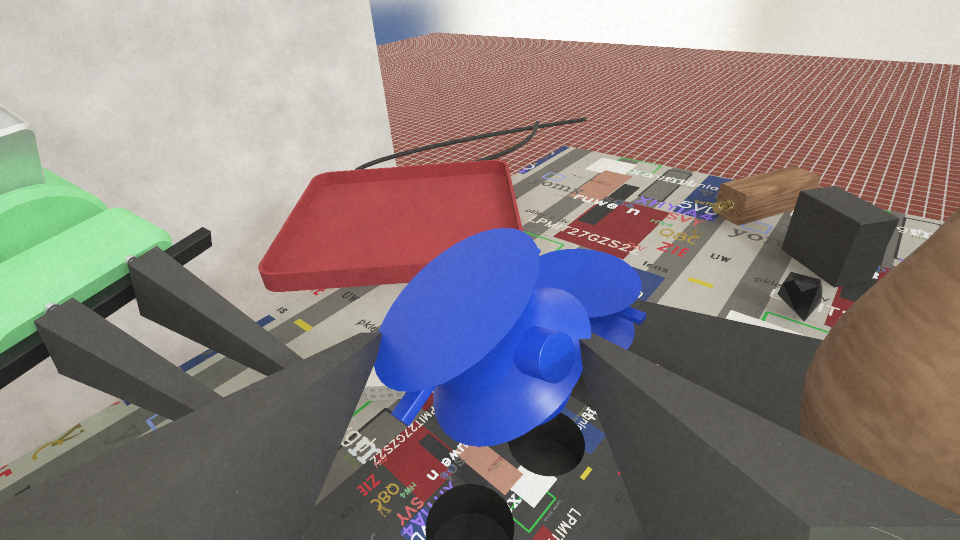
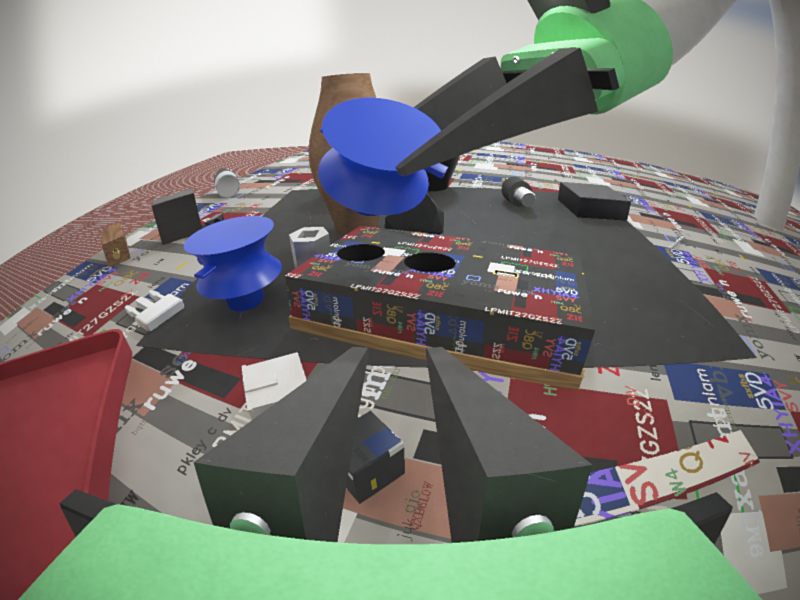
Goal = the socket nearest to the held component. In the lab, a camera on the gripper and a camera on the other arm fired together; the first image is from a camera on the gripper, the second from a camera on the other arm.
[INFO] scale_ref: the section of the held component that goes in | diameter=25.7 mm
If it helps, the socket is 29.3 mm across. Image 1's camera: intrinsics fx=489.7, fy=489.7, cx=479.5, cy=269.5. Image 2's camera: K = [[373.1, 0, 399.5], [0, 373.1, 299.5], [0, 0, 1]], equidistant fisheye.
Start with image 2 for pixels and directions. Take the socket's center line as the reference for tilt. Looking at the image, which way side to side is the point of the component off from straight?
Left
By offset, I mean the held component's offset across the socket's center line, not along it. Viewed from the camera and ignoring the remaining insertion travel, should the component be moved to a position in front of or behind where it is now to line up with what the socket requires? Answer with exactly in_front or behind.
behind
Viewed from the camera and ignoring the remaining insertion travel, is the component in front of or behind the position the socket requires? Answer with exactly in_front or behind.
in_front
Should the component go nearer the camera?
No
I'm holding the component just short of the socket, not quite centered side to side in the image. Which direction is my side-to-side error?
Rightward.
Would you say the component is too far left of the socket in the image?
No
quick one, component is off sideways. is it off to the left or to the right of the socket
to the right
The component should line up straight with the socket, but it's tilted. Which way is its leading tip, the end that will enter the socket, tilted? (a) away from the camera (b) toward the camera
a
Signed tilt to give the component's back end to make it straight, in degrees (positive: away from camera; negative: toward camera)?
+34°
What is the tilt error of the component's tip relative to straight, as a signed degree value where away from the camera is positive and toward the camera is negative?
+34°
